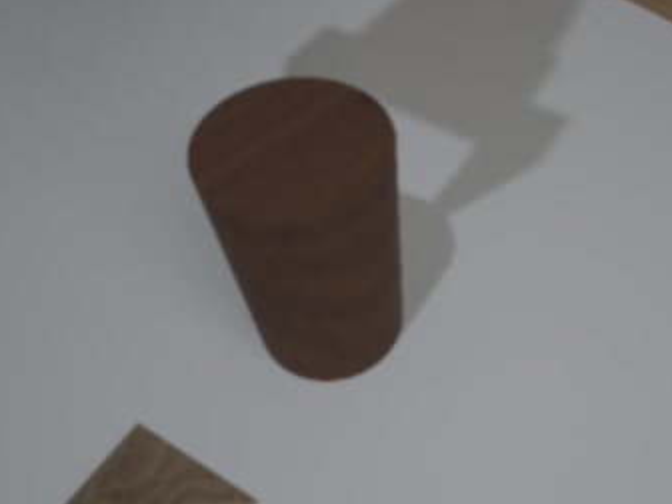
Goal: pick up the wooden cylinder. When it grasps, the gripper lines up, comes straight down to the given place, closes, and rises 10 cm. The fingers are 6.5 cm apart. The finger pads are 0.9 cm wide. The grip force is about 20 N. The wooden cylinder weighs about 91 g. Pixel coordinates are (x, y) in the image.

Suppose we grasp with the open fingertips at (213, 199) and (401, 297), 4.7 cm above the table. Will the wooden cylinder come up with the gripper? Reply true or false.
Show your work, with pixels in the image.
Way in: clear.
The fingers overlap it by 3.3 cm from their tips.
Width at the pads: 4.8 cm
Once gripped, the pads press on it about 5° from head-on.
Weight: about 91 g
Center of mass: (316, 245), 0.6 cm horizontally from the middle of where it's gripped
The pads can hold that.
Answer: true
